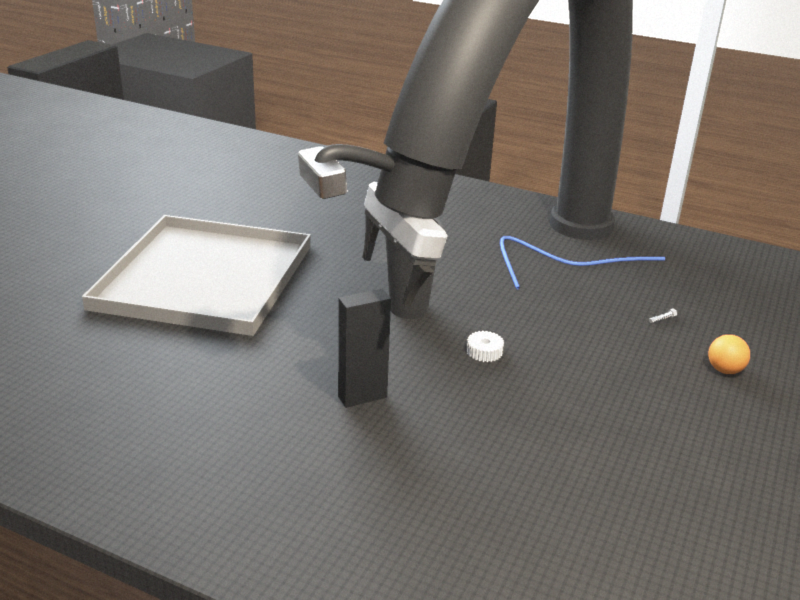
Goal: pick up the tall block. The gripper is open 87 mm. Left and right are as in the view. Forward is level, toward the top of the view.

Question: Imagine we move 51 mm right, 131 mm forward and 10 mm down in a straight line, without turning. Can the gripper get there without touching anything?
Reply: Yes
